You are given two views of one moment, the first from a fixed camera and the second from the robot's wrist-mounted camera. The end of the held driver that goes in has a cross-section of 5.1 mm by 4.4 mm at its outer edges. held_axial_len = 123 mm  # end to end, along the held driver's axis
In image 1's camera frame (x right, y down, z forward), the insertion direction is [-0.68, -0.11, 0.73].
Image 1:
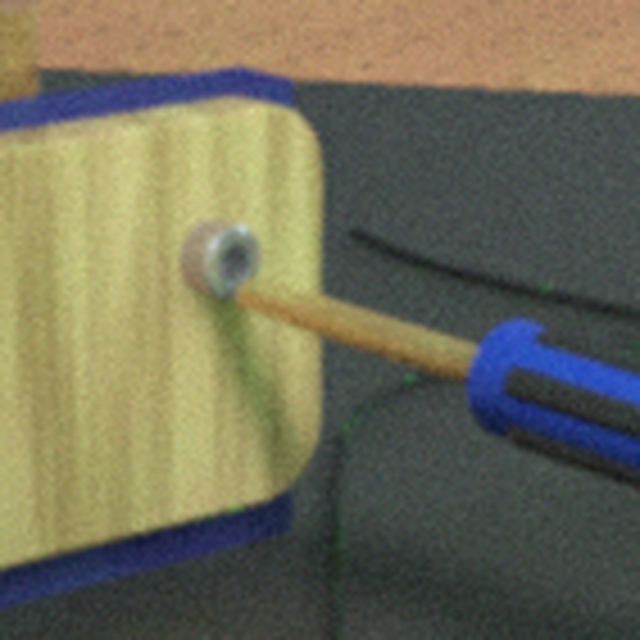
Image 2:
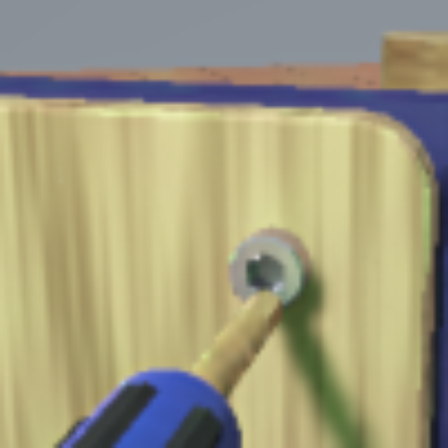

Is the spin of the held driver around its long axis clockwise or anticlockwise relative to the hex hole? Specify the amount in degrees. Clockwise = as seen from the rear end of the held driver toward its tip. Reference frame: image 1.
Hard to tell from this view: somewhere between 9° clockwise and 20° anticlockwise. A closer look or another angle would help.
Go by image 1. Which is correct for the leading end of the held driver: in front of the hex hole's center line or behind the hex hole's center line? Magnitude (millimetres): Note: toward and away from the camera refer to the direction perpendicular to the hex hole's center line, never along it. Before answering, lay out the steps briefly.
Image 1: tip at (250, 292), hex hole at (235, 264)
Image 2: tip at (266, 307), hex hole at (265, 275)
Let g be the gap along the axis, d the offset away from image 1's camera, and s the offset downward in image 1
s ≈ 3.1 mm
In image 1 it looks 3.1 mm out along the axis: 0.65 g + 0.76 d = 3.1
In image 2 it looks 2.8 mm across the axis (right is positive): 0.95 d + 0.32 s = 2.8
Solving: g = 2.5 mm, d = 1.9 mm
=> behind, 1.9 mm
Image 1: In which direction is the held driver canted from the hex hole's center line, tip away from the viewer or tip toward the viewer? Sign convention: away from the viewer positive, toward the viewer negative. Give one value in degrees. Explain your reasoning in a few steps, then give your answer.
Tip at (250, 292)
50 mm back along its center line: (497, 374)
If it were straight, that would be at (494, 368)
The difference has a component of 4.8 px away from the viewer
At about 5.57 px/mm, that's 4.8 / 5.57 = 0.9 mm
Its rear end leans asin(0.9 / 50) = 1° that way, so its tip points toward the viewer
=> -1
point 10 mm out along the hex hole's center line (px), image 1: (281, 278)
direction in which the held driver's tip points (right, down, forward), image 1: [-0.68, -0.12, 0.72]
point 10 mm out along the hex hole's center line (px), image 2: (249, 292)
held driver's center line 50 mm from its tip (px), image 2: (175, 431)
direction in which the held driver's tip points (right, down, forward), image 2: [0.11, -0.39, 0.91]
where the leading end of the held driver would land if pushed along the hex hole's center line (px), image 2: (269, 302)
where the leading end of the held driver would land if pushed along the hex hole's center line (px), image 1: (238, 289)
